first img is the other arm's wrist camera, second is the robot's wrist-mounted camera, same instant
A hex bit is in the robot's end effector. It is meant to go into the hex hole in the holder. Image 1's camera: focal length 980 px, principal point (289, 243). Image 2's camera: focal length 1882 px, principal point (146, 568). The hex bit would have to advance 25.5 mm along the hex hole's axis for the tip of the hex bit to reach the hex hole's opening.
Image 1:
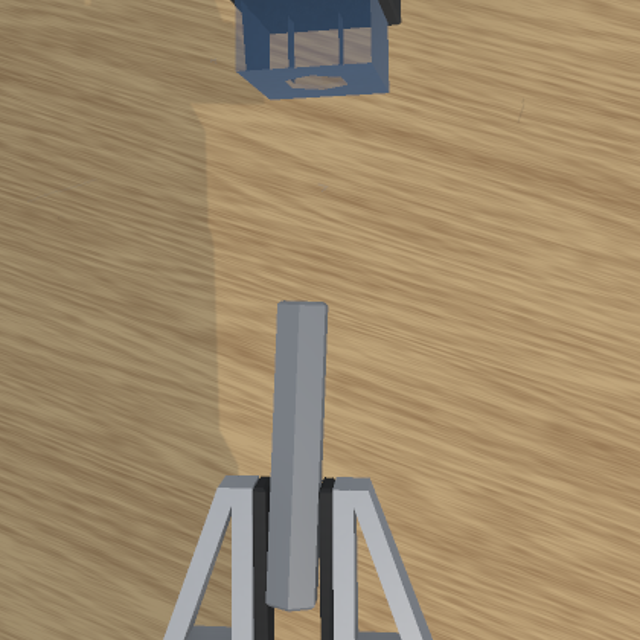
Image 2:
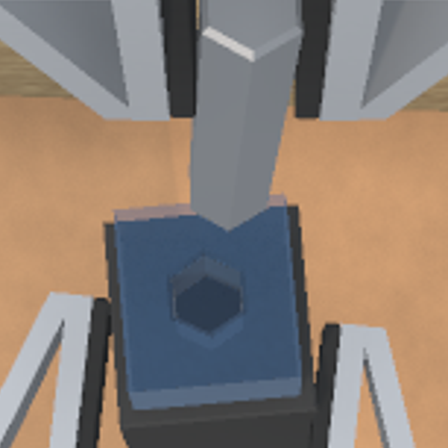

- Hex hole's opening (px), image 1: (316, 82)
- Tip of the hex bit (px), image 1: (303, 301)
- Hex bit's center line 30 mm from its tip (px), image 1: (293, 560)
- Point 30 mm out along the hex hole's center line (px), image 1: (320, 340)
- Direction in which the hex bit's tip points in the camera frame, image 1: [0.04, -1.00, 0.05]
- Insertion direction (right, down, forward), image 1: [-0.01, -1.00, 0.06]
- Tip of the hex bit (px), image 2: (227, 189)
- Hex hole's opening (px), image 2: (207, 292)
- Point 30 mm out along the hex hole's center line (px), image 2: (197, 192)
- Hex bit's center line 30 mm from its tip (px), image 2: (247, 35)
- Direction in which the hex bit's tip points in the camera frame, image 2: [0.00, 0.09, 1.00]
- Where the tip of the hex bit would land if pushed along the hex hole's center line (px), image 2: (231, 274)
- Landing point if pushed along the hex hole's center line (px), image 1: (300, 86)
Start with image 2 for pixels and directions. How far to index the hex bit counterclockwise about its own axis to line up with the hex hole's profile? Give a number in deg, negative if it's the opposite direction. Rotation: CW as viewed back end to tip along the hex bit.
4
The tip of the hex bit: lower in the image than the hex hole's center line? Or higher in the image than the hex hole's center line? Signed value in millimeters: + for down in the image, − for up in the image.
-1.6
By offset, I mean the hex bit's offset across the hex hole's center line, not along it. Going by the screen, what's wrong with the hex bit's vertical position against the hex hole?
It's high
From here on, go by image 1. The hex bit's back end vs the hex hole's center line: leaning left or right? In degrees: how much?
Left, 3°
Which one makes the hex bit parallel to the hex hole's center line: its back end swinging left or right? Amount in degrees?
Right, 3°
